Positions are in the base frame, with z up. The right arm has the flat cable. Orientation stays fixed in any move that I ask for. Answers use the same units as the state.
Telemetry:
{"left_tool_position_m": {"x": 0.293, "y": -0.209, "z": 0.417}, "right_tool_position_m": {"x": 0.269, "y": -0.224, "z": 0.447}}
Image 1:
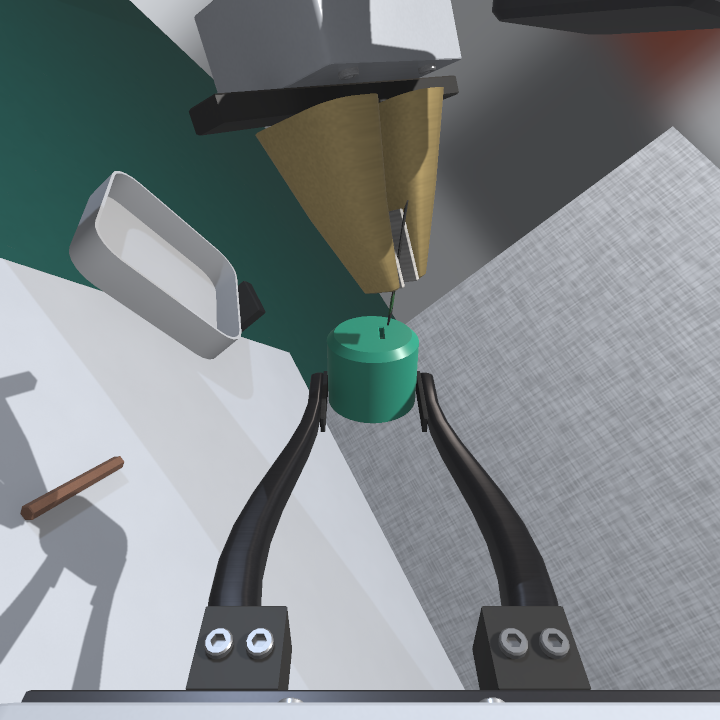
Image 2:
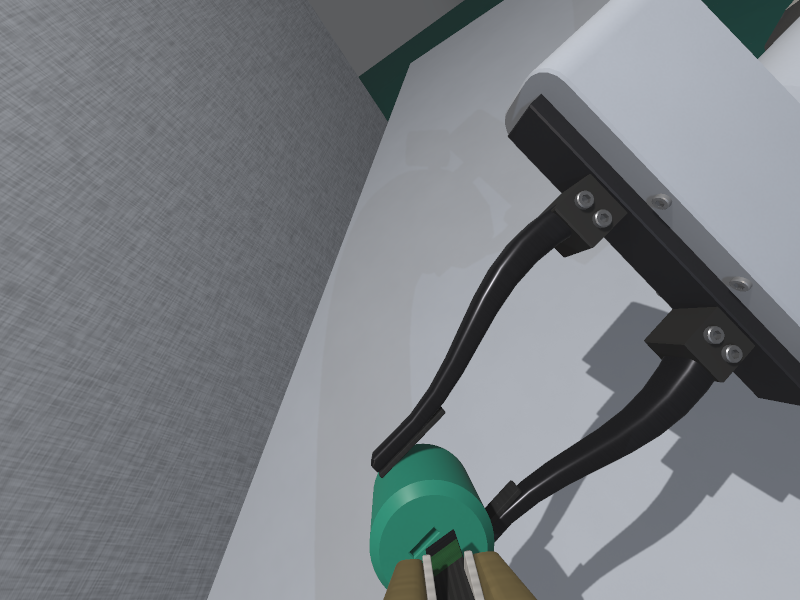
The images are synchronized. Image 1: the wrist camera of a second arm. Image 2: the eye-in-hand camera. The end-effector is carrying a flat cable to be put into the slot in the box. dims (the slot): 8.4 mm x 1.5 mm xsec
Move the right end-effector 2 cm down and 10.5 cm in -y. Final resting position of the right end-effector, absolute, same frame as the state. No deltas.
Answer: {"x": 0.269, "y": -0.329, "z": 0.427}
